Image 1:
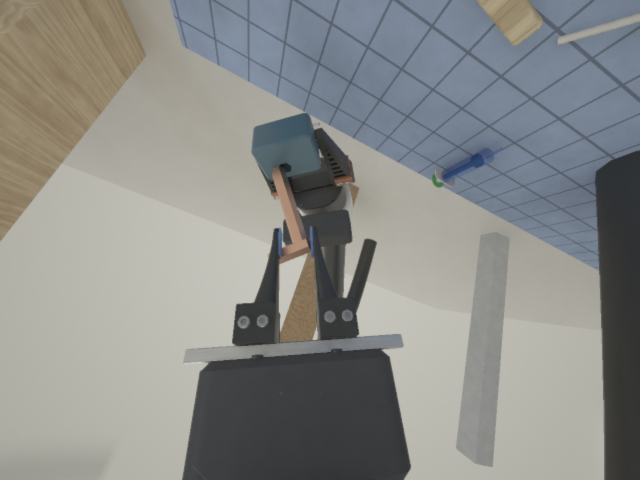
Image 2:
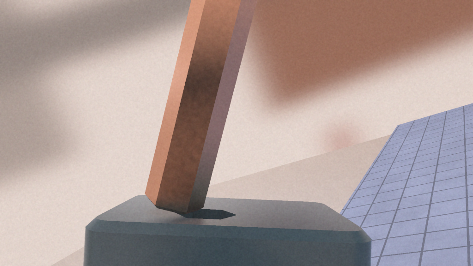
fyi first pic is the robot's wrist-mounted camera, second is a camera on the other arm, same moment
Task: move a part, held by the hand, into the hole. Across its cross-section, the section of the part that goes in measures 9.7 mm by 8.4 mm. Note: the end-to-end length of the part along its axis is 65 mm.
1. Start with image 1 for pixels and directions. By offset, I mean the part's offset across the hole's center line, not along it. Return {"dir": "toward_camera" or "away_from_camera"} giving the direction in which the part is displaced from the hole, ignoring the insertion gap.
{"dir": "away_from_camera"}
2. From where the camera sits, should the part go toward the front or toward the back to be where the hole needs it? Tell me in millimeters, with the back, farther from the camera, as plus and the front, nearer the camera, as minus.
-1.2 mm
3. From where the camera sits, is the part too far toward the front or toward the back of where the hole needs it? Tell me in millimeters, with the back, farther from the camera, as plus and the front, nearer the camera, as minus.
+1.2 mm
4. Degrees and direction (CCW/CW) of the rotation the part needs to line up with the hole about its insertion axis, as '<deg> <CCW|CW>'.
3 CW
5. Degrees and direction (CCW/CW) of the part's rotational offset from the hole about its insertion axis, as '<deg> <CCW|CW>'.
3 CCW
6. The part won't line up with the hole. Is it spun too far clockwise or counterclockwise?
It's spun 3° too far counterclockwise.
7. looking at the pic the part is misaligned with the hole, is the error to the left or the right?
to the left
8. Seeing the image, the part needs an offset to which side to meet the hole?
The right
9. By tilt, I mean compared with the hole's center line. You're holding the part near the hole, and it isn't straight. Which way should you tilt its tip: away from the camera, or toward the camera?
away
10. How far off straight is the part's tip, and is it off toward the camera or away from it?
4°, toward the camera
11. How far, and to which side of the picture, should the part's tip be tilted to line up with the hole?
15° to the right
